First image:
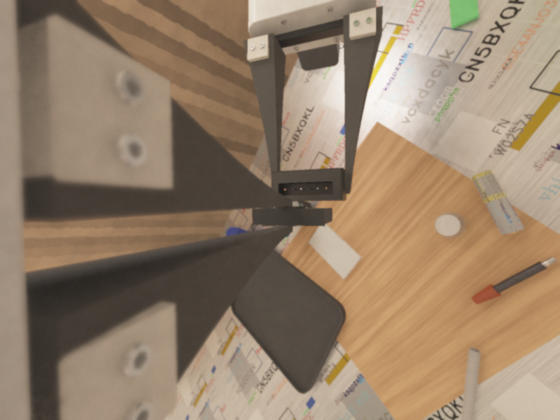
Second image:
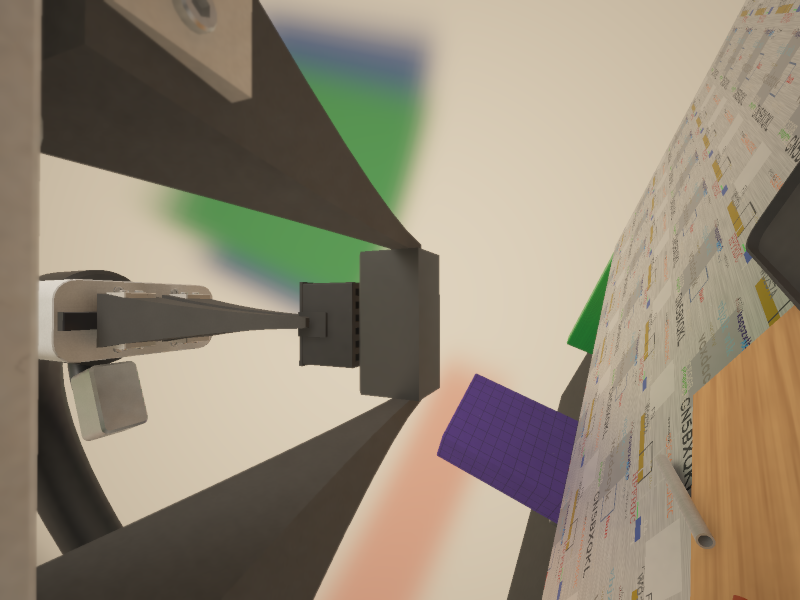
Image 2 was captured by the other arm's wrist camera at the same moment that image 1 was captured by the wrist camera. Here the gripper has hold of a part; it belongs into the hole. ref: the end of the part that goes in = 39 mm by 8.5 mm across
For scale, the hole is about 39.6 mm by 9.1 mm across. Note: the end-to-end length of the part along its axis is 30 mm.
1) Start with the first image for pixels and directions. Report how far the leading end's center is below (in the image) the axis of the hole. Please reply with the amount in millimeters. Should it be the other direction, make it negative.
+17.5
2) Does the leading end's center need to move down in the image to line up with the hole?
No
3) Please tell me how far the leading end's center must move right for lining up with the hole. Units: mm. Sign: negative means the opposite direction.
-3.1
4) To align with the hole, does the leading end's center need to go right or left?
Left
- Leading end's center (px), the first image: (301, 214)
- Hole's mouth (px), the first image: (304, 188)
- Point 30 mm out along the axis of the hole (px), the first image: (291, 186)
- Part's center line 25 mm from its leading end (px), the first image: (289, 216)
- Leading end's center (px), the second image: (357, 324)
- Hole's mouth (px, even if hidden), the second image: (375, 320)
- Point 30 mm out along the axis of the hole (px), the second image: (313, 319)
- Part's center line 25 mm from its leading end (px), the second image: (313, 323)
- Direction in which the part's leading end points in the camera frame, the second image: [0.91, -0.01, -0.41]
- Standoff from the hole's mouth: 18.6 mm
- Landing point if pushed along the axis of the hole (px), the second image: (394, 325)
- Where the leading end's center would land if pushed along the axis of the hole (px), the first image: (308, 213)
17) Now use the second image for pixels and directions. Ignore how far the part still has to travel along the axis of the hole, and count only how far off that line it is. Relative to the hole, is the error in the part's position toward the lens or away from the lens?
Away from the lens
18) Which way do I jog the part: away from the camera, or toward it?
toward
